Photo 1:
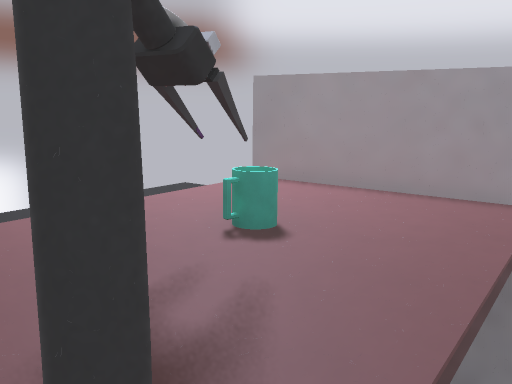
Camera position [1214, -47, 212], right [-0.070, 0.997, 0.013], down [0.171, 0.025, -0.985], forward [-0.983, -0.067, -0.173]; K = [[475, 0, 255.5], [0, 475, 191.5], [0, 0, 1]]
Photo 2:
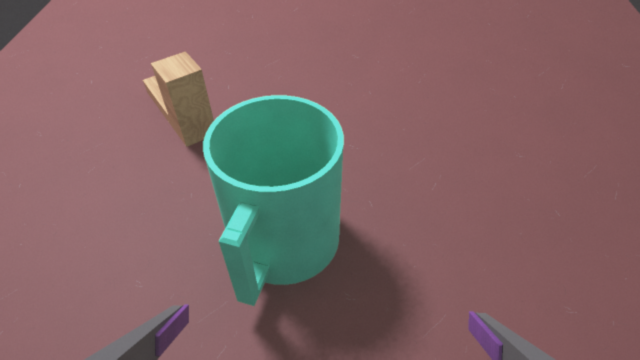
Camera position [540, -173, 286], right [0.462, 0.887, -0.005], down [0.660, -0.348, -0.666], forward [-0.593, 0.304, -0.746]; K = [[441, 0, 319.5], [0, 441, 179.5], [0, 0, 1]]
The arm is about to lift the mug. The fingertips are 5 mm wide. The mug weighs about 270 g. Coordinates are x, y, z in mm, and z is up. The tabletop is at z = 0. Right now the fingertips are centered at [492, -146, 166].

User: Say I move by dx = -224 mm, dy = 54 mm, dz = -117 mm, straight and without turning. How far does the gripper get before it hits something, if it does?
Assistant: About 147 mm

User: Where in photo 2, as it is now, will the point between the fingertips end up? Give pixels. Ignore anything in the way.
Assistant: [255, 119]

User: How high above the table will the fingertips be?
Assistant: 49 mm

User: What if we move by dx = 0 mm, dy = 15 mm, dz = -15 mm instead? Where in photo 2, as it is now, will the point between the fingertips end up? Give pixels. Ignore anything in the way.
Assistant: [368, 315]

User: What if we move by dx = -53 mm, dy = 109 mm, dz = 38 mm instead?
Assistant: [521, 19]
